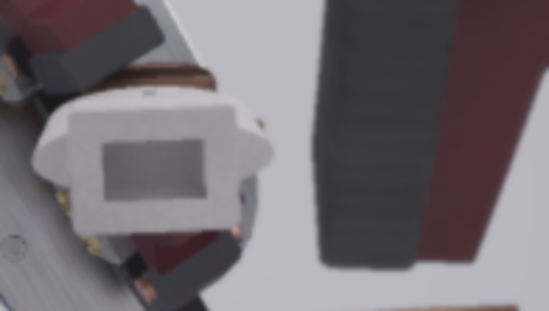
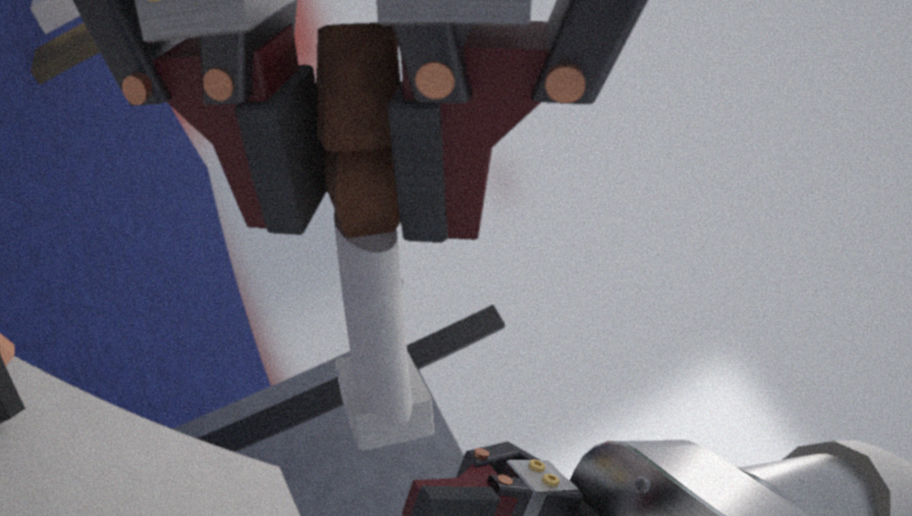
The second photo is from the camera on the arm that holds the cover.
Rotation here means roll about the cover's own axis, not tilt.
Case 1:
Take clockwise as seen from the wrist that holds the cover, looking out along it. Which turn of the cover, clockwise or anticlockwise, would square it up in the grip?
Clockwise

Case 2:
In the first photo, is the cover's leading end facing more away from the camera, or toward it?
Toward

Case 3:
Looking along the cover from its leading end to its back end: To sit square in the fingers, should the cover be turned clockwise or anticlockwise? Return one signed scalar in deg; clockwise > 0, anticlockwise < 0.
-27.0

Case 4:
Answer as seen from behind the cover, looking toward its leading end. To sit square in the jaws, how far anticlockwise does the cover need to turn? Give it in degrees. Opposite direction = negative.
-27.0

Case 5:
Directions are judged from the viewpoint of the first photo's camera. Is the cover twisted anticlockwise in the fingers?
No
